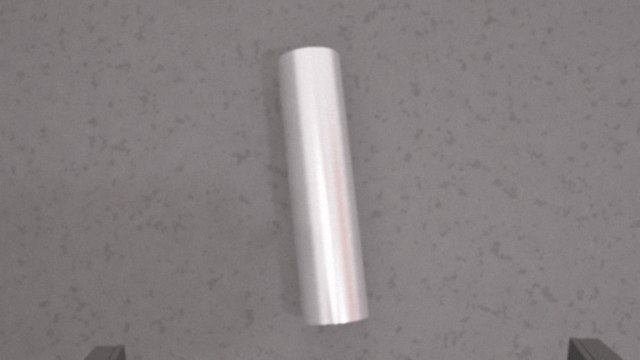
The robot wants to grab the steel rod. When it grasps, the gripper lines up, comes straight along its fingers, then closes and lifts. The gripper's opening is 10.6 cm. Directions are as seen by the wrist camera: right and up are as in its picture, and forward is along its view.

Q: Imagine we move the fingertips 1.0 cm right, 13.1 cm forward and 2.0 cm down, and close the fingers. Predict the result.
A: It slips out of the fingers as they lift.

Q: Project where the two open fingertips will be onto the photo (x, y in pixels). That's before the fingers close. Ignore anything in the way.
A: (242, 311) and (467, 307)
